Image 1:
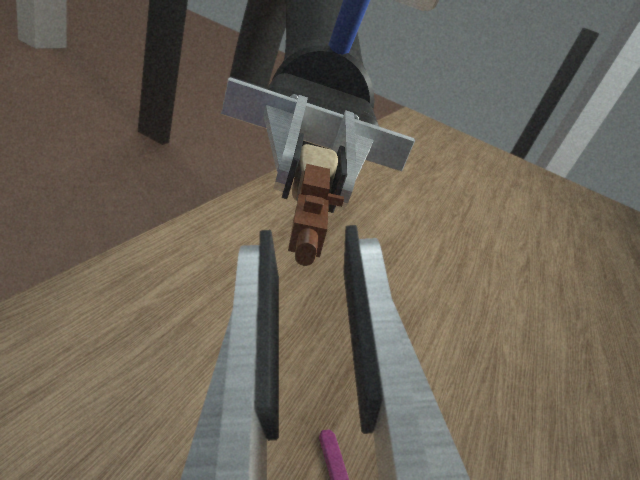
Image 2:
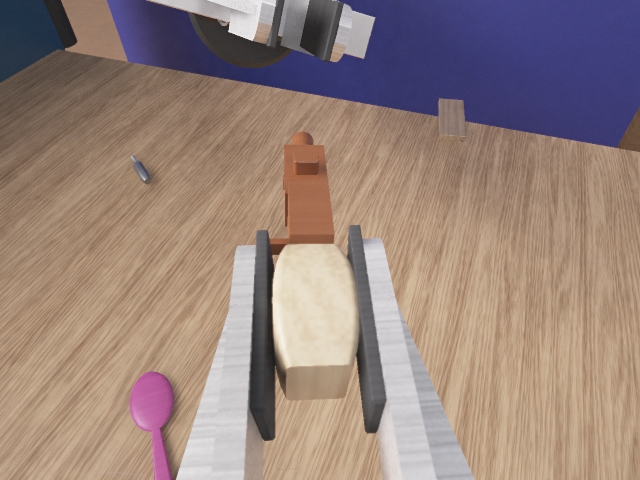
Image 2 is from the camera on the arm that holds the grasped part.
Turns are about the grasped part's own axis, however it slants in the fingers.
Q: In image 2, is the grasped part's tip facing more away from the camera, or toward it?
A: away
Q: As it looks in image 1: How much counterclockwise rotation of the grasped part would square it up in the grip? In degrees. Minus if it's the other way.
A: -5
